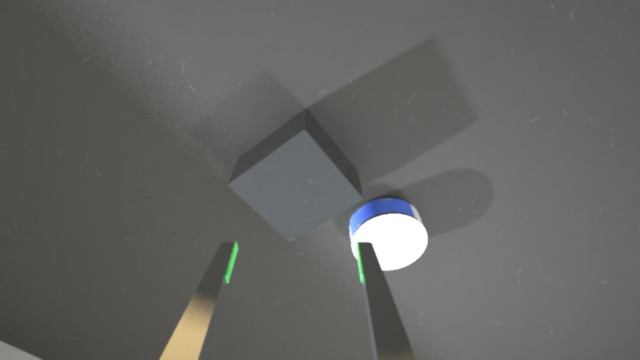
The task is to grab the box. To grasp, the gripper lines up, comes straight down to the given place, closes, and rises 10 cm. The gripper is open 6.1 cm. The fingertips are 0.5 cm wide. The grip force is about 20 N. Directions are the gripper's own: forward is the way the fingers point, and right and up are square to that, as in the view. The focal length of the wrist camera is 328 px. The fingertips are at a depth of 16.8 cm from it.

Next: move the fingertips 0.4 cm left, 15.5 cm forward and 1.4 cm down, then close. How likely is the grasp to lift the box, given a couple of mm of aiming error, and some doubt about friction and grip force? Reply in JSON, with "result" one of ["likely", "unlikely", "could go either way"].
{"result": "unlikely"}

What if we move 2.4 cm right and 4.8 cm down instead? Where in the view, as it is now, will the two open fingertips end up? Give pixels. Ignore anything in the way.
(288, 304) and (391, 304)

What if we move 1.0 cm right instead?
(257, 245) and (376, 244)

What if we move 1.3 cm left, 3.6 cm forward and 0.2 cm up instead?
(226, 200) and (328, 200)

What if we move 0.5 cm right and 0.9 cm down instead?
(248, 257) and (364, 256)
